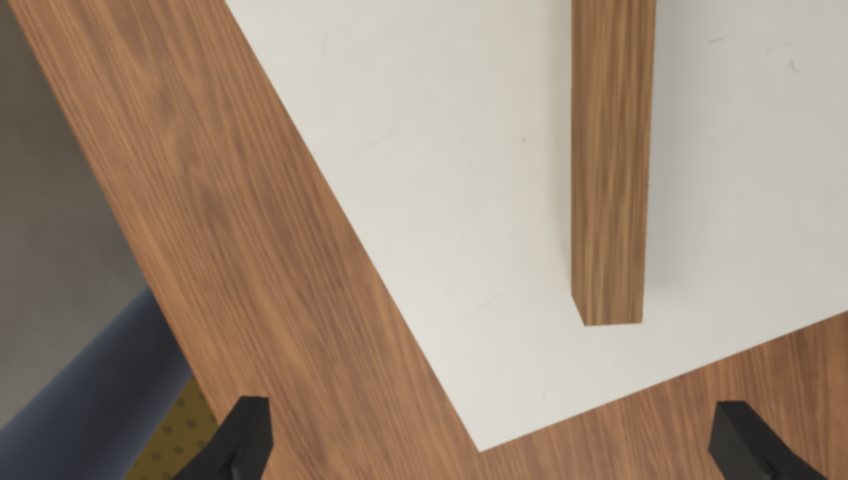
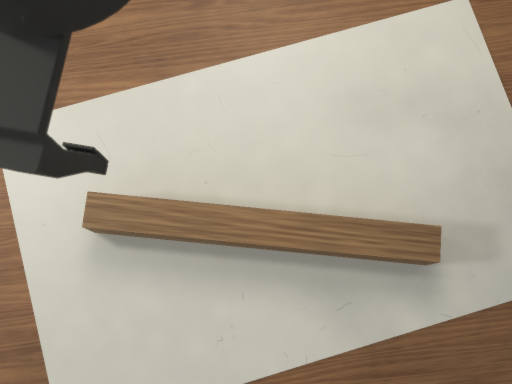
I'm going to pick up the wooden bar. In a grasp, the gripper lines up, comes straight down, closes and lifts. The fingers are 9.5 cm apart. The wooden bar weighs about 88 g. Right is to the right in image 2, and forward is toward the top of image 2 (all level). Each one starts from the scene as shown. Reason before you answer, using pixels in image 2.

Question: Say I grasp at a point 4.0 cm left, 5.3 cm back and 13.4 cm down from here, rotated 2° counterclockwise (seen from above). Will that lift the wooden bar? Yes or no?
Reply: Open fingertips: [87, 291] and [112, 149]
Their height above the table: 0.8 cm
Way in: clear.
The fingers overlap it by 2.1 cm from their tips.
Width at the pads: 2.2 cm
Once gripped, the pads press on it head-on.
Weight: about 88 g
Center of mass: [261, 229], 10.8 cm horizontally from the middle of where it's gripped
The pads can hold that.
Answer: Yes

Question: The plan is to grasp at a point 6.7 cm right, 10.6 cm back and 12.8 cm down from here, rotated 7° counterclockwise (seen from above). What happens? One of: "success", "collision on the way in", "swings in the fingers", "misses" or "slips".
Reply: Open fingertips: [260, 379] and [266, 226]
Their height above the table: 1.4 cm
Way in: a finger hits the wooden bar at [277, 221].
Answer: collision on the way in

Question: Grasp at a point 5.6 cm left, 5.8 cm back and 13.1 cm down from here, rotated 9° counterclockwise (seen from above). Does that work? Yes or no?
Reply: Open fingertips: [69, 299] and [80, 154]
Their height above the table: 1.1 cm
Way in: clear.
Between the pads: nothing. They close 0.3 cm to the side of it.
Answer: No

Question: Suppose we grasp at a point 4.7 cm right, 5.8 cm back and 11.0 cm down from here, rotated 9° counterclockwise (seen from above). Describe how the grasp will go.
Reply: Open fingertips: [229, 298] and [232, 145]
Their height above the table: 3.2 cm
Way in: clear.
Between the pads: nothing. They close 0.3 cm short of it.
Answer: The fingers miss it, and close on air.
